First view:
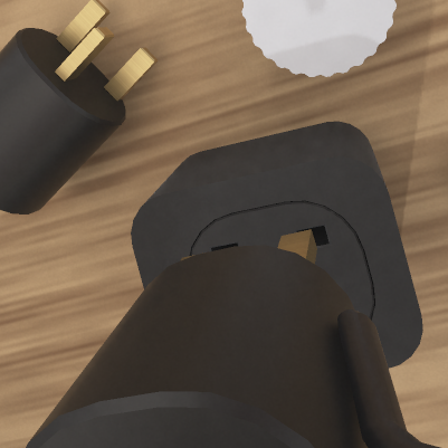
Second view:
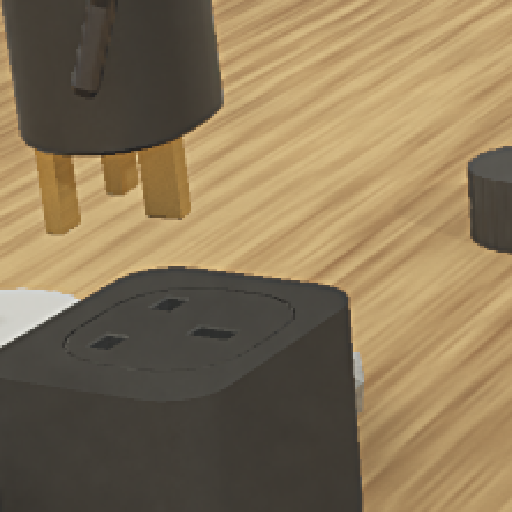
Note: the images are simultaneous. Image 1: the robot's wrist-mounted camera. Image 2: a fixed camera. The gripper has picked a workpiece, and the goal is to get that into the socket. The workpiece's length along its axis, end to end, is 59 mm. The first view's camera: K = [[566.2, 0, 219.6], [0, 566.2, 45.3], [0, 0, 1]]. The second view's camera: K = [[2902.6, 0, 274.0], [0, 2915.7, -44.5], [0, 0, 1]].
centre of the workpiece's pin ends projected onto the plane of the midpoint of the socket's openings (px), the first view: (271, 251)
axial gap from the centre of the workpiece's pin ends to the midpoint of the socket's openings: 22.1 mm
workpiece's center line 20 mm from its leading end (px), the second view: (122, 114)
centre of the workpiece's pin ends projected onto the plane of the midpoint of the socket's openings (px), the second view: (145, 322)
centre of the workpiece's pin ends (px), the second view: (135, 213)
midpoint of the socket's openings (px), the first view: (279, 283)
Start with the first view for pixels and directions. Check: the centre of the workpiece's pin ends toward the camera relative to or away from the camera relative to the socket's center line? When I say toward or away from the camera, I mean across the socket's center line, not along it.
toward
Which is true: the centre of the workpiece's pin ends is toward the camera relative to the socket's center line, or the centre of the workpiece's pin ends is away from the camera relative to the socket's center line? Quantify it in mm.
7.4 mm toward
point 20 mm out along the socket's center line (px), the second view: (171, 228)
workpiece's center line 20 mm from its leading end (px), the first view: (243, 352)
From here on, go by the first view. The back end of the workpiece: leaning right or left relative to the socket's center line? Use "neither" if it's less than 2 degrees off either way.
left
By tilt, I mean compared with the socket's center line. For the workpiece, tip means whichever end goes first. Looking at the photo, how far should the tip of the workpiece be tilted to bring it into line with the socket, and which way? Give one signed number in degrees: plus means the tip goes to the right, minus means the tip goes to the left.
-3°
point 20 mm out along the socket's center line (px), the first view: (271, 328)
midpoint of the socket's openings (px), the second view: (179, 327)
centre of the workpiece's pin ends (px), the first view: (261, 296)
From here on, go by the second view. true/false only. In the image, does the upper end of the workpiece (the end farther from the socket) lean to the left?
true
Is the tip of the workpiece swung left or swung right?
It's swung right.
